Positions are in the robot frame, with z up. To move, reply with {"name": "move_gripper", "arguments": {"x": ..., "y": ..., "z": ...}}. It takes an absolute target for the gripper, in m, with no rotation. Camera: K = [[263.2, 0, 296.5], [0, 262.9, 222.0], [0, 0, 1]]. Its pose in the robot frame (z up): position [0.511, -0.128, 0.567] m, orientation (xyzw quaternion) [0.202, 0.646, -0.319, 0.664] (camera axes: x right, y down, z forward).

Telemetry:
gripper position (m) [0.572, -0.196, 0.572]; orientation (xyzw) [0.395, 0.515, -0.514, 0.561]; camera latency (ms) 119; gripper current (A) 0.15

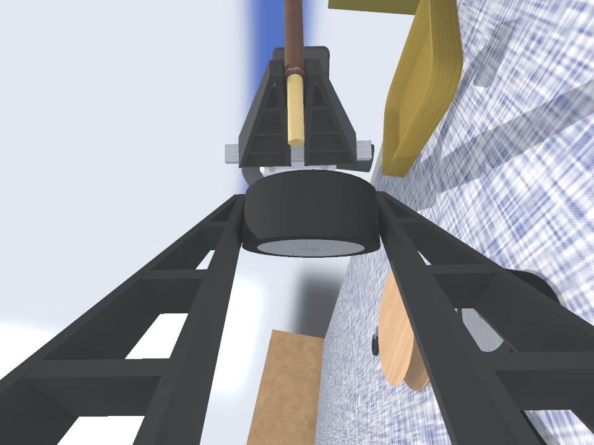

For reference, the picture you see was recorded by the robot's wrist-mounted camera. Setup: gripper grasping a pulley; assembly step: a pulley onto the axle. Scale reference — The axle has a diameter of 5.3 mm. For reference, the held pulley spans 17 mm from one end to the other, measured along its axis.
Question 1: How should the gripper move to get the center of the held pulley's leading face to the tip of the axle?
{"name": "move_gripper", "arguments": {"x": 0.560, "y": -0.207, "z": 0.579}}
